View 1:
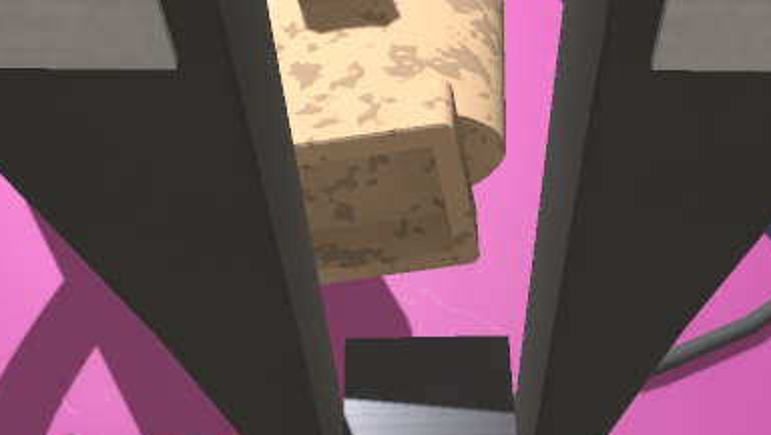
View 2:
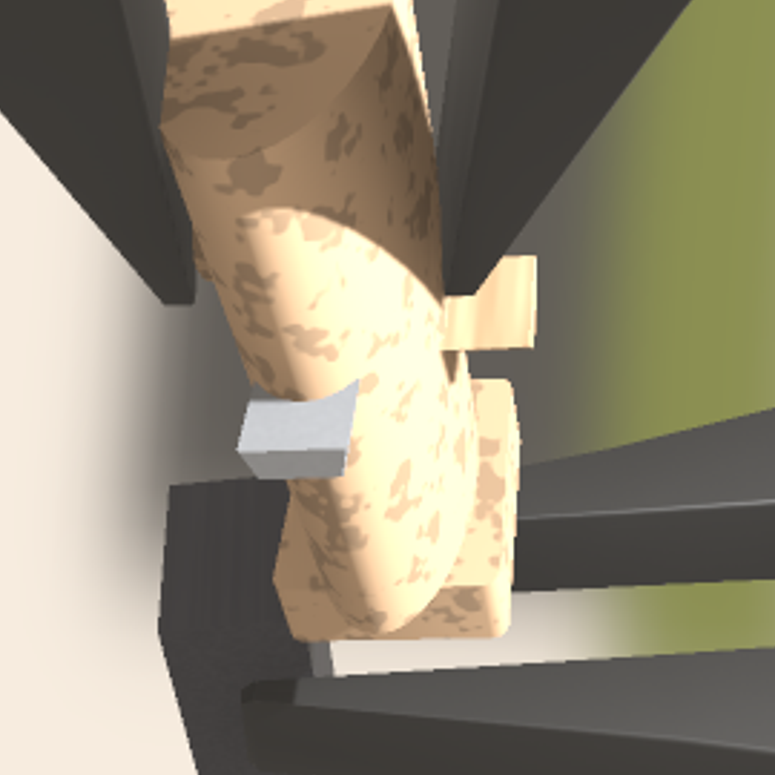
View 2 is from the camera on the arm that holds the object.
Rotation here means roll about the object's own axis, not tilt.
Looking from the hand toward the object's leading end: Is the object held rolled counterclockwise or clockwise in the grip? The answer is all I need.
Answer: clockwise
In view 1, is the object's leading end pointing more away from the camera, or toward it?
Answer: toward
